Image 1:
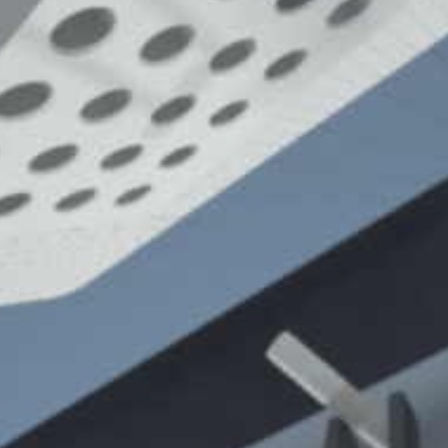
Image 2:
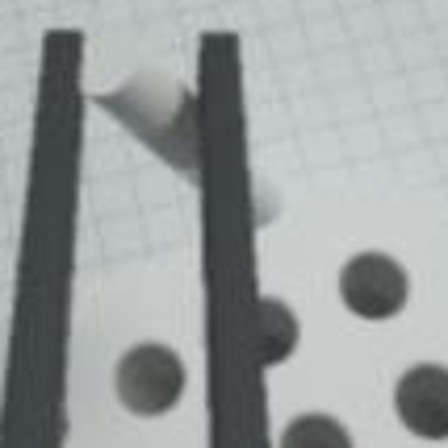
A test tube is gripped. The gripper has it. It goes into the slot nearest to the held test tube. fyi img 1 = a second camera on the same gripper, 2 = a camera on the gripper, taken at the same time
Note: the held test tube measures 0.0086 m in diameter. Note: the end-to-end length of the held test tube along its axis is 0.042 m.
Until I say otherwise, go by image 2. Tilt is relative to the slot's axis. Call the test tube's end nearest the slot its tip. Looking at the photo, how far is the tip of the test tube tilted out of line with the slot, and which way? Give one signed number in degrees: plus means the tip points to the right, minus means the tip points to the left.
23°

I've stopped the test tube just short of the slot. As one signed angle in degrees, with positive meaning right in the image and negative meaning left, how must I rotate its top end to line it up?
23°

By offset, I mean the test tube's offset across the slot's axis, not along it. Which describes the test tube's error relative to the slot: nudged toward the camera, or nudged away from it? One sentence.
It's nudged toward the camera.
